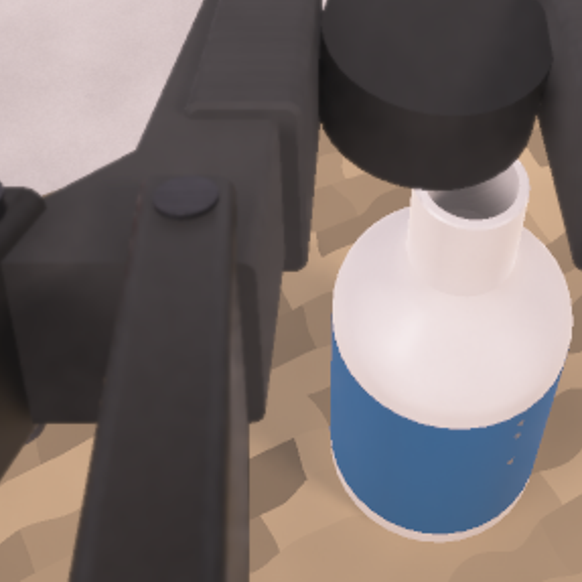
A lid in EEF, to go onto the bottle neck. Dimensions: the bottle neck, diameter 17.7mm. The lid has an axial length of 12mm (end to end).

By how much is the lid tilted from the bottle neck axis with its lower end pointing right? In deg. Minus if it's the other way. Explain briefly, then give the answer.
Lower end at (424,104)
10 mm back along its center line: (436,39)
If it were straight, that would be at (431,39)
The difference has a component of 5.1 px right
At about 9.69 px/mm, that's 5.1 / 9.69 = 0.5 mm
Its upper end leans asin(0.5 / 10) = 3° that way, so its lower end points left
Final answer: -3

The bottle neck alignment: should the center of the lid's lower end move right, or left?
Right

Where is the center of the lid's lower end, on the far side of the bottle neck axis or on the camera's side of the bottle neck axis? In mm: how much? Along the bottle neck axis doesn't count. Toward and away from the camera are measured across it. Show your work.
Lower end at (424,104), bottle neck at (471,180)
Gap along the axis ≈ 41.0 mm
Pushed straight on, it lands at (404,307)
Its miss has a component of 135.7 px towards the camera
Scale that way ≈ 5.83 px/mm
Offset = 135.7 / 5.83 = 23.3 mm
Final answer: 23.3 mm to the camera's side
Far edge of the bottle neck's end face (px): (476,136)
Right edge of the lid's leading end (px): (532,123)
